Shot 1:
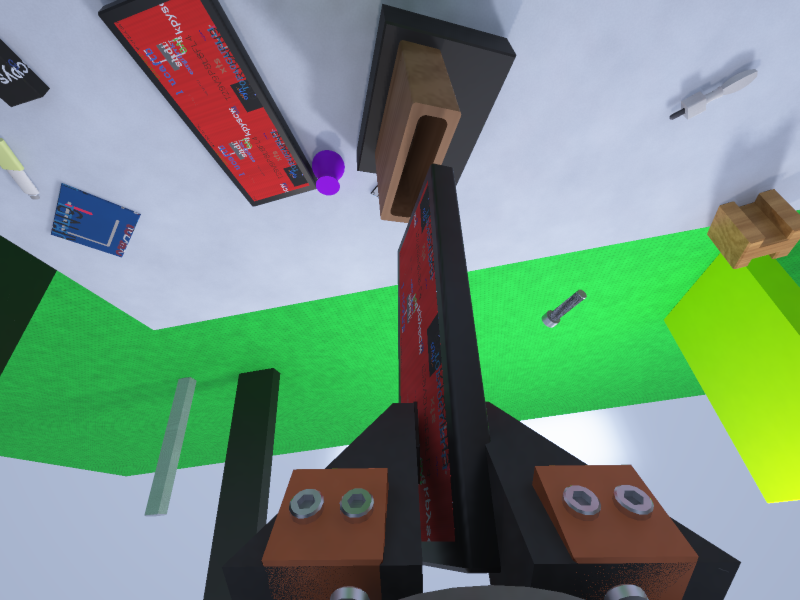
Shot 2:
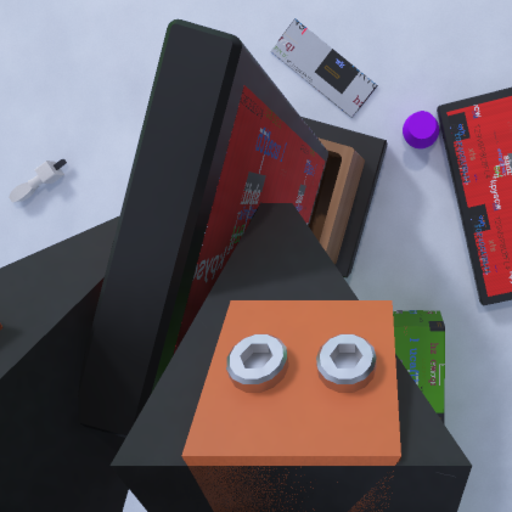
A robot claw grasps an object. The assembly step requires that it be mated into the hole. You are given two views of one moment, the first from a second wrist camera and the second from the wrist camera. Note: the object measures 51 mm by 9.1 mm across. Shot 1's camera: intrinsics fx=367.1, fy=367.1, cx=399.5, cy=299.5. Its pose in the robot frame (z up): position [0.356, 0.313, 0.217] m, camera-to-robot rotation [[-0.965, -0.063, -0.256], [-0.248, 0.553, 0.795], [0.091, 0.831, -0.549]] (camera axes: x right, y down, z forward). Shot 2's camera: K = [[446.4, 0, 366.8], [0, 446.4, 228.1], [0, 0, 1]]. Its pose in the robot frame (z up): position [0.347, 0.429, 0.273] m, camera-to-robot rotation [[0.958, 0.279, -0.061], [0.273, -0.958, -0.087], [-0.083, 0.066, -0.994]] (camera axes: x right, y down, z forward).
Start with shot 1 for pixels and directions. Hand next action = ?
Tilt the object's rear end 5 degrees right, pivoting on its leading end. Then guide it straight in.
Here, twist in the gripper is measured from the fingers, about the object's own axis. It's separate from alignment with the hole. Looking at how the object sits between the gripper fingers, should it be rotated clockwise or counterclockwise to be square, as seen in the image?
Counterclockwise
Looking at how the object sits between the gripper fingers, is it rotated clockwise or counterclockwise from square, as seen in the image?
Clockwise
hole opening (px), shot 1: (415, 173)
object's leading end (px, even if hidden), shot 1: (422, 214)
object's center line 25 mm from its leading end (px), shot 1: (424, 260)
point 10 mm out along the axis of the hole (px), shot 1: (418, 187)
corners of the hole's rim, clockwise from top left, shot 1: (419, 113), (449, 119), (412, 218), (389, 215)
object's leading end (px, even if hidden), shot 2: (300, 211)
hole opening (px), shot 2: (313, 210)
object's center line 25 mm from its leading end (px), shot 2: (289, 213)
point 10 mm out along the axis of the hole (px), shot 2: (308, 210)
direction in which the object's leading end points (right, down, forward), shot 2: [0.00, -0.06, 1.00]
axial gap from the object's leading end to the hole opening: 2.7 cm
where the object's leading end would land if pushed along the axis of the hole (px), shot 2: (314, 209)
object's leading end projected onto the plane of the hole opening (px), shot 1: (414, 173)
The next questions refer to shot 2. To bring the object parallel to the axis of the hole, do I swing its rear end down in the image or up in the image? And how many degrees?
0 degrees
